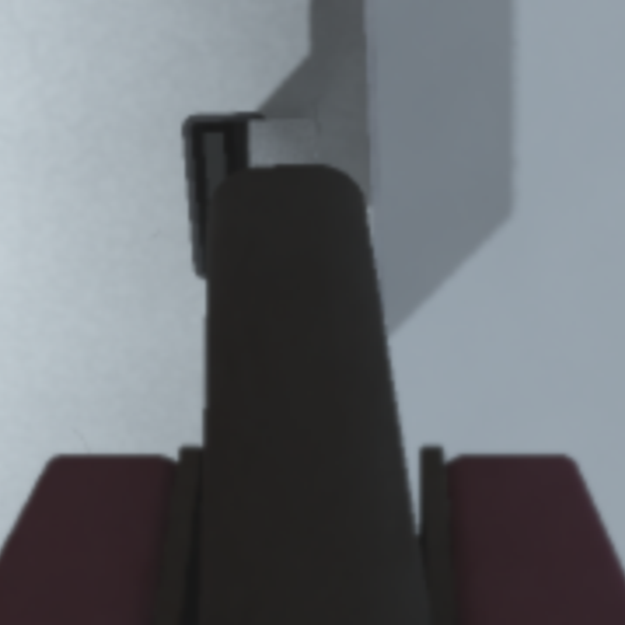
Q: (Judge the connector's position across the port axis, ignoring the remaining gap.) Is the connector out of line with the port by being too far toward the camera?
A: Yes

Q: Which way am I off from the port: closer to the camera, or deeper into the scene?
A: Closer to the camera.

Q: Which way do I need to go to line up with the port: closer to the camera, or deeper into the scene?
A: Deeper into the scene.

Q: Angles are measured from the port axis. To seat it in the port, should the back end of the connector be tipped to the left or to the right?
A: left

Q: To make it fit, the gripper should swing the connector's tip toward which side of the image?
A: Right

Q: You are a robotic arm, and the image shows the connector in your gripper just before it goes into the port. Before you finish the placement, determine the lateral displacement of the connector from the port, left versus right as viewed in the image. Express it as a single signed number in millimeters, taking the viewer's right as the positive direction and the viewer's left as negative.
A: +3.7 mm

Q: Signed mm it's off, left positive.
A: -3.7 mm

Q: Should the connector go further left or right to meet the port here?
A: left
